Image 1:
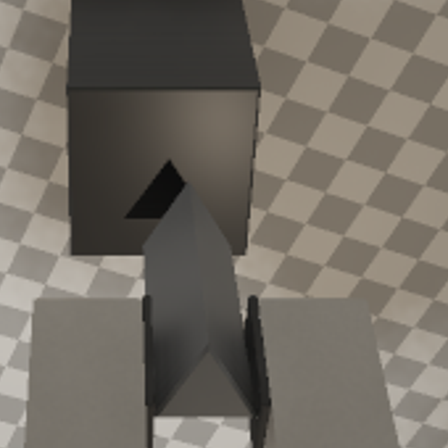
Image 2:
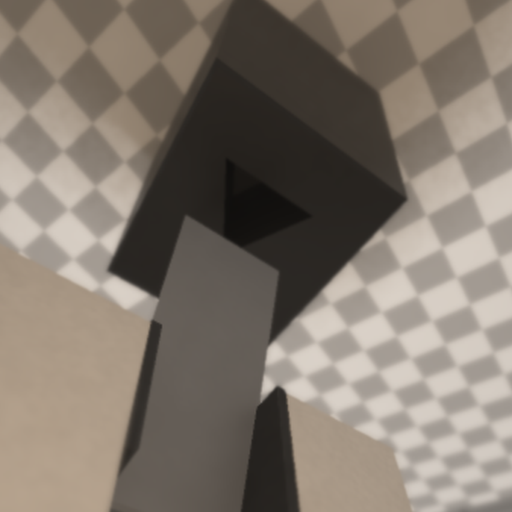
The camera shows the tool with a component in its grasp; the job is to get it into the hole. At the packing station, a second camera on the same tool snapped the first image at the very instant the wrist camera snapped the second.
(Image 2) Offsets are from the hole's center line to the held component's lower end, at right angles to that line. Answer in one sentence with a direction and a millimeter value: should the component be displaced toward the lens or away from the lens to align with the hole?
It should be displaced 1.9 mm toward the lens.
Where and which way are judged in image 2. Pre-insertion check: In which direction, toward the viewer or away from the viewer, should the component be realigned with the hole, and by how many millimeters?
Toward the viewer, 1.9 mm
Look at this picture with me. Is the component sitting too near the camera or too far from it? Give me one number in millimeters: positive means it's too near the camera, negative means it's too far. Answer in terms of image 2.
-1.9 mm
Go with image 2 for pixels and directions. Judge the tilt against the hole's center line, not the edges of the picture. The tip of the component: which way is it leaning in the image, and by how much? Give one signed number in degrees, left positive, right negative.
-3°
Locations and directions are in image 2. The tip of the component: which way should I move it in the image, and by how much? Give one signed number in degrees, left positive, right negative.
3°
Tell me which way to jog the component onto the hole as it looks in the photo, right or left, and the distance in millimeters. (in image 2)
Right, 3.3 millimeters
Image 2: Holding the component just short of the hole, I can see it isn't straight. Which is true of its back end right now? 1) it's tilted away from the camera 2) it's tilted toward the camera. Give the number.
1
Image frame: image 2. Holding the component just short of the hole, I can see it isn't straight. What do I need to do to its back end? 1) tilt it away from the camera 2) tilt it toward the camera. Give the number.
2
